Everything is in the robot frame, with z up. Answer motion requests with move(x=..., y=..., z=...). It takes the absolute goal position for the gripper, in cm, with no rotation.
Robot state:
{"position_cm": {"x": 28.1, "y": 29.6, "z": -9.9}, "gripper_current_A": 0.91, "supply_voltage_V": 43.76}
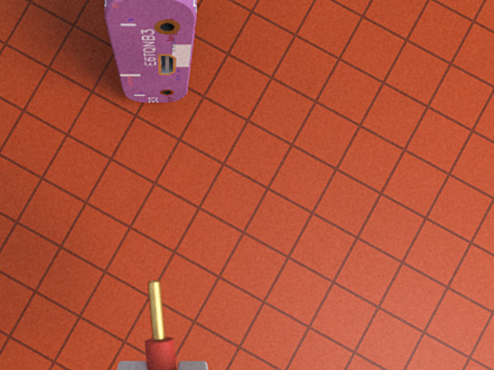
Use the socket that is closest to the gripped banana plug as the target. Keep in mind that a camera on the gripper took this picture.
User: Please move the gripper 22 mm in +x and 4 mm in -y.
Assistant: move(x=30.3, y=29.2, z=-9.9)

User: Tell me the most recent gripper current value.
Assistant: 0.91 A
